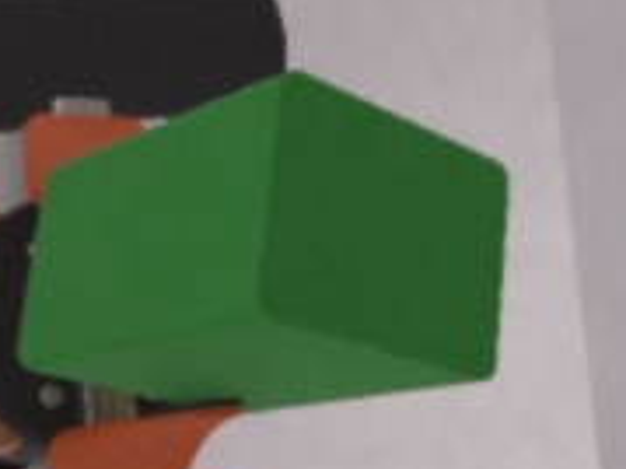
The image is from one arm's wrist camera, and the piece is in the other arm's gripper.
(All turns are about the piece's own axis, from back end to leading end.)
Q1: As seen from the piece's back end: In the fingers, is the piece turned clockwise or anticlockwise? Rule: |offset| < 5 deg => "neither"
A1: Anticlockwise
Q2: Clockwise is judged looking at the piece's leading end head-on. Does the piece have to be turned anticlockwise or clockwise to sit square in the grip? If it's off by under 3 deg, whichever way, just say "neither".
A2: Anticlockwise
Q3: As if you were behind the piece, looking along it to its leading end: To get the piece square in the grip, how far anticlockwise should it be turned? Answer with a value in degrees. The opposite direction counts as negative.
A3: -14.7
